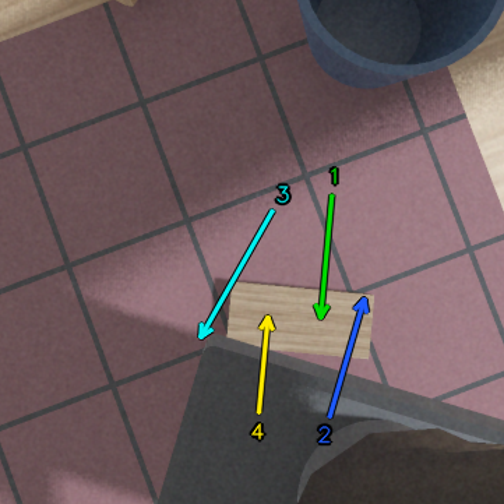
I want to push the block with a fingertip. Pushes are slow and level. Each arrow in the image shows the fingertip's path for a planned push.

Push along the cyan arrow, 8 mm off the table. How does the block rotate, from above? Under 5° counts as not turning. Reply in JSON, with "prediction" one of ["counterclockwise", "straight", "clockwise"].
{"prediction": "counterclockwise"}
